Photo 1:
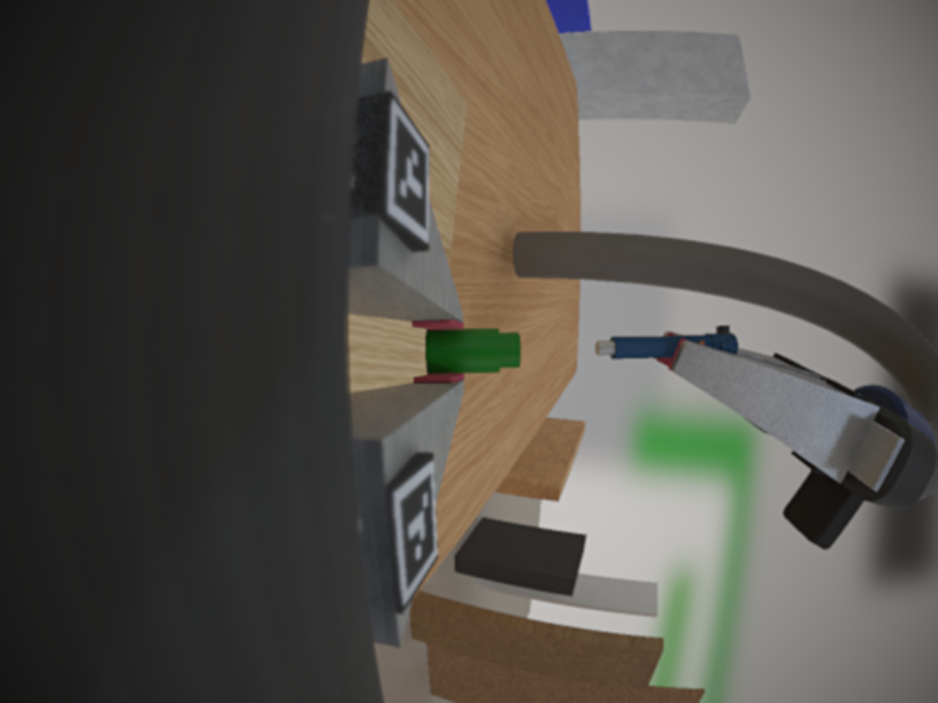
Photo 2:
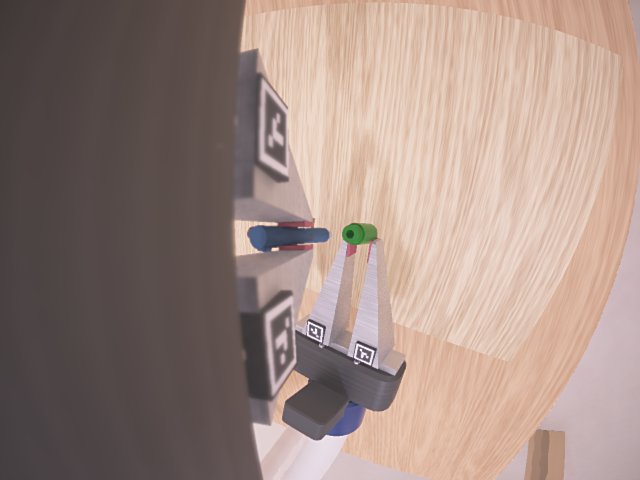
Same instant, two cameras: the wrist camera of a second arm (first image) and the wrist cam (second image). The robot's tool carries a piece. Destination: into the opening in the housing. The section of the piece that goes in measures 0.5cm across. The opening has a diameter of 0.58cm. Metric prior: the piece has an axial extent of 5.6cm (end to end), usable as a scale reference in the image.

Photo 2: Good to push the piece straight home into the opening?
Yes. It's lined up and straight, so slide it straight in.
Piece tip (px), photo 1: (597, 348)
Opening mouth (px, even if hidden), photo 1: (518, 349)
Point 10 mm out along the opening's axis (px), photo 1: (548, 349)
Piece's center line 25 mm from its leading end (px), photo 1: (662, 346)
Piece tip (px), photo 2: (328, 234)
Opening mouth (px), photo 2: (350, 234)
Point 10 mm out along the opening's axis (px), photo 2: (342, 234)
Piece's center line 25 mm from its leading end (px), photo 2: (302, 235)
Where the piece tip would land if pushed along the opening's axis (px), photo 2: (350, 234)
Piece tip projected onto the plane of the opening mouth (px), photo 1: (518, 349)
